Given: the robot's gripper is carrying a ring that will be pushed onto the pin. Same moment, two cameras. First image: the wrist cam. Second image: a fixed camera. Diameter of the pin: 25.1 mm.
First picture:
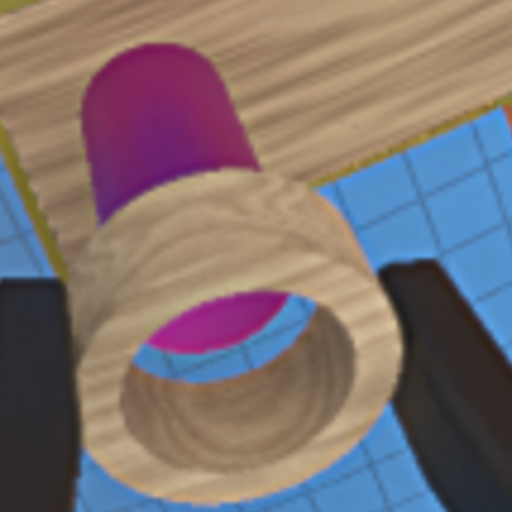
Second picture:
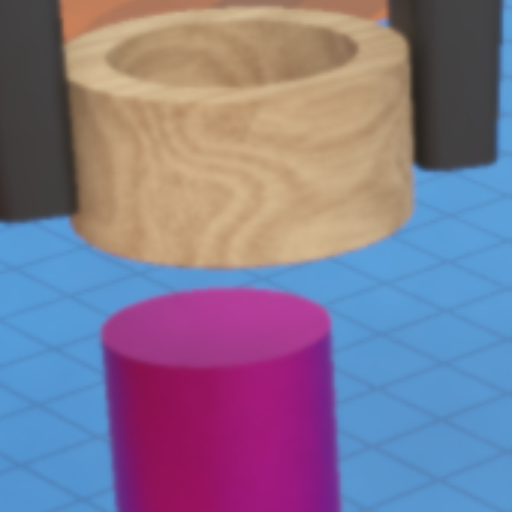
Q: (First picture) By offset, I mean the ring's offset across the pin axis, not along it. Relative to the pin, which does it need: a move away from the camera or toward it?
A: away
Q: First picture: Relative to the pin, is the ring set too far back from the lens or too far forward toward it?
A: Too far forward toward the lens, 8 mm.
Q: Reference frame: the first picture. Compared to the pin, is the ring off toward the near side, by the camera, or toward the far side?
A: Toward the near side, 8 mm.
